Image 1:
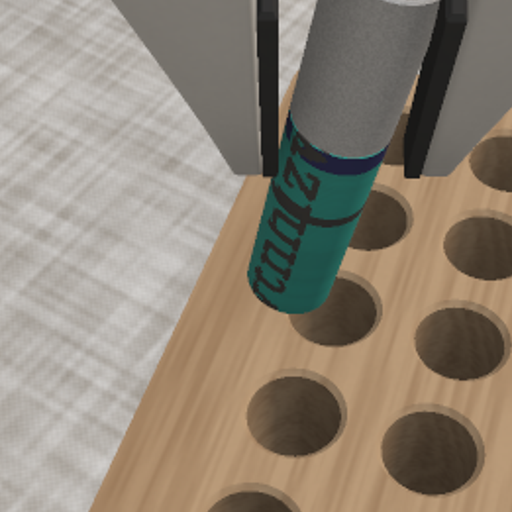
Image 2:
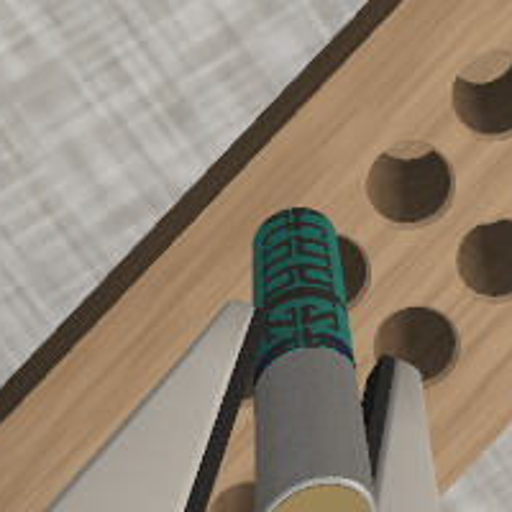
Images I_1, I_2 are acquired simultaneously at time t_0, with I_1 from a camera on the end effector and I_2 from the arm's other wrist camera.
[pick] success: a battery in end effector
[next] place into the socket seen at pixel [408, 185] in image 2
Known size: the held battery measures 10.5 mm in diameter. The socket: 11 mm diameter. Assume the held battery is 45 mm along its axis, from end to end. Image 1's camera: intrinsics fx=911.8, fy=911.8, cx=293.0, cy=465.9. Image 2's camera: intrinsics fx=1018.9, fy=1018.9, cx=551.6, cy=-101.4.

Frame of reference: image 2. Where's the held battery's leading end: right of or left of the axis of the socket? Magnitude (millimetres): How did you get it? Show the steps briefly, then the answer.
Leading end at (294, 242), socket at (408, 185)
Gap along the axis ≈ 1.1 mm
Pushed straight in, it lands at (295, 238)
Its miss has a component of 106.7 px left
Scale that way ≈ 7.81 px/mm
Offset = 106.7 / 7.81 = 13.7 mm
So: 13.7 mm left
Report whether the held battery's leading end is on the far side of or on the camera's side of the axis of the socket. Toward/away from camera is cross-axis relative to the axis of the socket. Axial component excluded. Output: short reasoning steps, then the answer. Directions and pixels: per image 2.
Image 2: leading end at (294, 242), socket at (408, 185)
Image 1: leading end at (288, 280), socket at (366, 215)
Let g be the gap along the axis, d the offset away from image 2's camera, and s the offset to the right in image 2
s ≈ -13.7 mm
In image 2 it looks 6.2 mm out along the axis: 0.39 g + 0.91 d + 0.11 s = 6.2
In image 1 it looks -8.7 mm out along the axis: 0.7 g - 0.64 d + 0.31 s = -8.7
Solving: g = 1.0 mm, d = 8.0 mm
So: far side
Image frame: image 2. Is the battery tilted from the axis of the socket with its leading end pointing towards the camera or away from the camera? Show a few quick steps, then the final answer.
If it were straight, the battery would be seen about 26° from end-on
It's seen about 34° from end-on
Its rear end leans 34 - 26 = 8° away from the camera, so its leading end points towards the camera
So: towards
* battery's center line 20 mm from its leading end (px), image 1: (326, 165)
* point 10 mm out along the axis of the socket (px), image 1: (373, 155)
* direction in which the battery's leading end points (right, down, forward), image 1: [-0.20, 0.42, 0.88]
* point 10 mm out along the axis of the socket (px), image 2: (409, 219)
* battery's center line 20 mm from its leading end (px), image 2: (302, 347)
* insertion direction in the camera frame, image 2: [-0.14, -0.13, 0.98]
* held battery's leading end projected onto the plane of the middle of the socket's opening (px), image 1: (288, 286)
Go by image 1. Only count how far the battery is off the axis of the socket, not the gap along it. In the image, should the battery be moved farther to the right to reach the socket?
Yes
